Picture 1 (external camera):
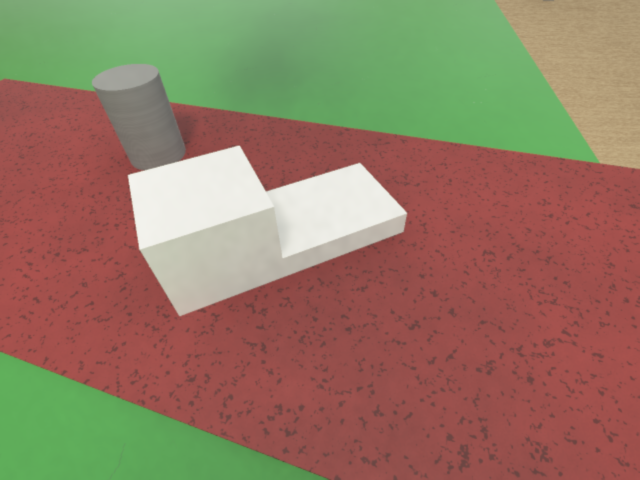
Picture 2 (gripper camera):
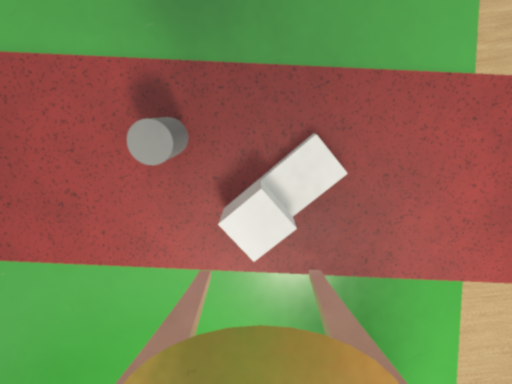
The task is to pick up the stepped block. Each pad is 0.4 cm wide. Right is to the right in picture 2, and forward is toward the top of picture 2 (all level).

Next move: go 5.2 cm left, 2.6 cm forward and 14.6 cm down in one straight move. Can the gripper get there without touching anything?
Yes.
